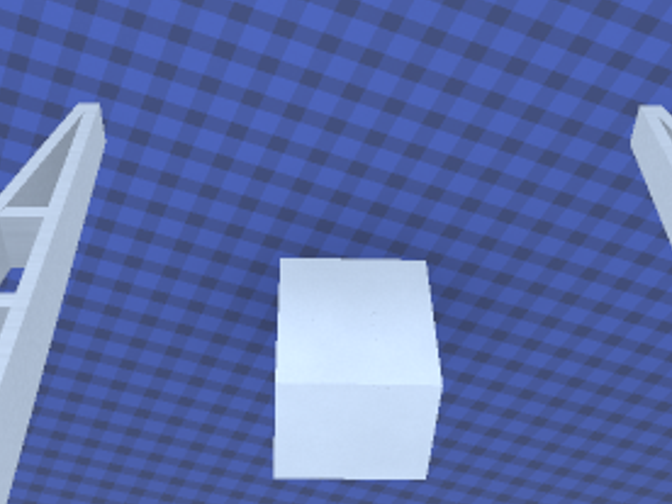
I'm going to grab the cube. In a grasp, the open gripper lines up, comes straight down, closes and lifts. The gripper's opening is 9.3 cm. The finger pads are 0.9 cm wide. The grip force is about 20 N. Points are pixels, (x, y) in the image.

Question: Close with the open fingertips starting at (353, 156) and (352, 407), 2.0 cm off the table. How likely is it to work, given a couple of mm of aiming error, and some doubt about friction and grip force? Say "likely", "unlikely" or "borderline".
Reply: borderline
